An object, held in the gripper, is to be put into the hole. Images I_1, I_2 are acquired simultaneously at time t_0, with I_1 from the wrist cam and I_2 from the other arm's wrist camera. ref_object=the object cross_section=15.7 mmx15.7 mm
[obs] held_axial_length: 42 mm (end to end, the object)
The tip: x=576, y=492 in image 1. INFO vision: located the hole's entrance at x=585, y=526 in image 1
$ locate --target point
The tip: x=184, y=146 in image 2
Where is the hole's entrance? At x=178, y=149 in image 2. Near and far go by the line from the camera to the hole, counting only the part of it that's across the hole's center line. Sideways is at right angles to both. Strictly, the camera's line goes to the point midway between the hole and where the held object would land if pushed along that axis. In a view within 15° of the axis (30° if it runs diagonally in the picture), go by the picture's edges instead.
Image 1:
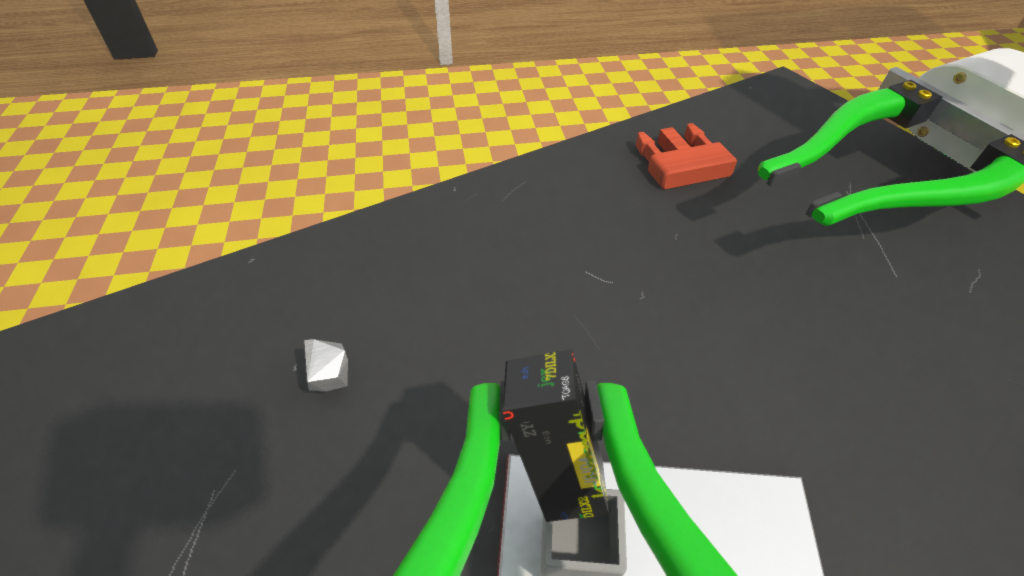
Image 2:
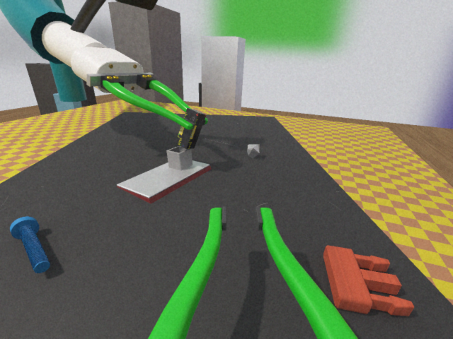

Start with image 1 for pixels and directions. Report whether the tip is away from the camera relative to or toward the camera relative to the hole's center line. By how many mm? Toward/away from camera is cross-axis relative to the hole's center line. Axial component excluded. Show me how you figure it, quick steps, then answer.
Image 1: tip at x=576, y=492, hole at x=585, y=526
Image 2: tip at x=184, y=146, hole at x=178, y=149
Let g be the gap along the axis, d the offset away from image 1's camera, and s the offset to the right in image 1
s ≈ -4.8 mm
In image 1 it looks 6.6 mm out along the axis: 0.29 g + 0.96 d + 0.05 s = 6.6
In image 2 it looks 3.1 mm out along the axis: 0.95 g - 0.27 d - 0.14 s = 3.1
Solving: g = 4.2 mm, d = 5.9 mm
=> away, 5.9 mm
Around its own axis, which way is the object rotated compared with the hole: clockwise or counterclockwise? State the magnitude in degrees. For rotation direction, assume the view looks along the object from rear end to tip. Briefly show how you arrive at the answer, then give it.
Across its tip, its midline runs from x=548, y=496 to x=603, y=488
Matched to the hole, that would run from x=548, y=494 to x=603, y=490
So it's rolled about 5° counterclockwise
=> counterclockwise, 5°
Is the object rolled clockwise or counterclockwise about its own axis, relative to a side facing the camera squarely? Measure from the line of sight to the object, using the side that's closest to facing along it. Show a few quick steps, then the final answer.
Across its tip, its midline runs from x=548, y=496 to x=603, y=488
Square to the camera, that would run from x=549, y=501 to x=602, y=483
So it's rolled about 13° clockwise
=> clockwise
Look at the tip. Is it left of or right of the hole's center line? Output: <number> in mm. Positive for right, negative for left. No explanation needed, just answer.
-4.8
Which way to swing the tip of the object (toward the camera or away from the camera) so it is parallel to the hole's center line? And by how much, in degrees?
away, 11°
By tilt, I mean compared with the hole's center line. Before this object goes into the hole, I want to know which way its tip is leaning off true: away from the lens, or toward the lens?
Toward the lens
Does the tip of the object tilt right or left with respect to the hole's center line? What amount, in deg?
right, 21°
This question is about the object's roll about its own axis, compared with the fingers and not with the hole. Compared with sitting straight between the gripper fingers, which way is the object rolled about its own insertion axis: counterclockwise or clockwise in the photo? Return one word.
clockwise
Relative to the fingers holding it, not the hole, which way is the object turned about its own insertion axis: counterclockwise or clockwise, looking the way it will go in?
Clockwise
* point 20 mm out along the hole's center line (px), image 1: x=594, y=501
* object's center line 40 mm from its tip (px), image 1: x=539, y=382
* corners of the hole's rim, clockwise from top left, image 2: x=168, y=150, x=178, y=146, x=189, y=148, x=179, y=152
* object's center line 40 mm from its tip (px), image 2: x=196, y=112
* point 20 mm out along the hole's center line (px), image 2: x=177, y=132
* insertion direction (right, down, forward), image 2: [0.03, 0.92, 0.40]
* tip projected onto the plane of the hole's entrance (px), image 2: x=185, y=149
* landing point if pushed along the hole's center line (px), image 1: x=574, y=497
